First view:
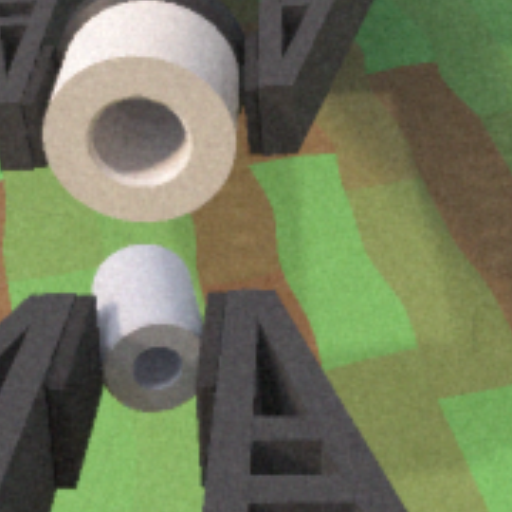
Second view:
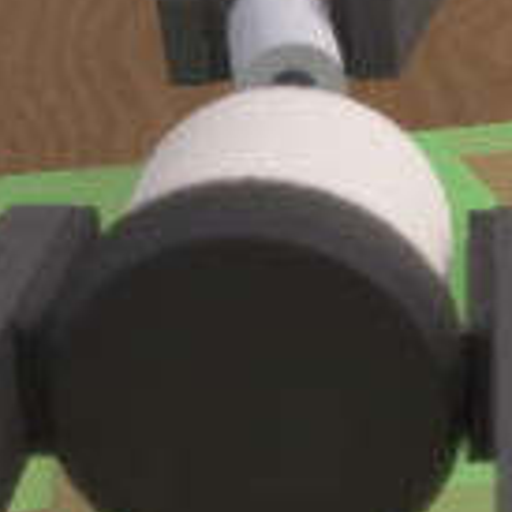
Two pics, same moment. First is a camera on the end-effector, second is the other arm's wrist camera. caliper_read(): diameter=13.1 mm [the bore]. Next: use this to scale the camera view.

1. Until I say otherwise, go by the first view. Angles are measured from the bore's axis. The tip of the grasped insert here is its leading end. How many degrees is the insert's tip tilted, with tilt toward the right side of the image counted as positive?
-10°

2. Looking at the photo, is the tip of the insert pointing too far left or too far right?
It's pointing too far left.

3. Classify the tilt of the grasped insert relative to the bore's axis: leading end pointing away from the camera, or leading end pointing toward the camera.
Away

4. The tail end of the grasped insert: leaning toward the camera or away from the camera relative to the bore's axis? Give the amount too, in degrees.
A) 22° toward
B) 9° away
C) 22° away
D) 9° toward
D

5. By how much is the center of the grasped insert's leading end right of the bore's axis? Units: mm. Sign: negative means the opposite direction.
+3.6

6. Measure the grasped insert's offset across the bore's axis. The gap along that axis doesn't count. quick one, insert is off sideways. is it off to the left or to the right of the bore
to the right

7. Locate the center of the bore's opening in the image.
(139, 142)

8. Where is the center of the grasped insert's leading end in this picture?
(142, 287)

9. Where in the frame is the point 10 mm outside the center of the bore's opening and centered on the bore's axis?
(131, 181)

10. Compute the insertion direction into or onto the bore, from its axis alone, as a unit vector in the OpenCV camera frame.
[0.03, -0.48, 0.88]

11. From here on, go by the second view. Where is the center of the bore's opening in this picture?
(291, 236)

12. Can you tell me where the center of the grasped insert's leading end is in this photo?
(292, 91)

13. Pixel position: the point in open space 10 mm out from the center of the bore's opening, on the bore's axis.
(304, 182)

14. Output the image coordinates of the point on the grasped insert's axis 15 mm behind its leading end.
(278, 28)

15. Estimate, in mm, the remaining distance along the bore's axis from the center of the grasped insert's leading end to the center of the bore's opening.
32.0 mm

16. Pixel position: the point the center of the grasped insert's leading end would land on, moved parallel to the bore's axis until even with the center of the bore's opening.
(248, 240)

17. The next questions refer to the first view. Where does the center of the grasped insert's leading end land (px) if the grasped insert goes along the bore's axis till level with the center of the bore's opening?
(165, 143)

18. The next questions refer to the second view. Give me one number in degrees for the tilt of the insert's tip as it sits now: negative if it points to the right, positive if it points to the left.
-13°

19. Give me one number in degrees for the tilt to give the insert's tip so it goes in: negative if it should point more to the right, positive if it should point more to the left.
+13°

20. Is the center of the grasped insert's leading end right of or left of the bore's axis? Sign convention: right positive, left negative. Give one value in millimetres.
-3.3
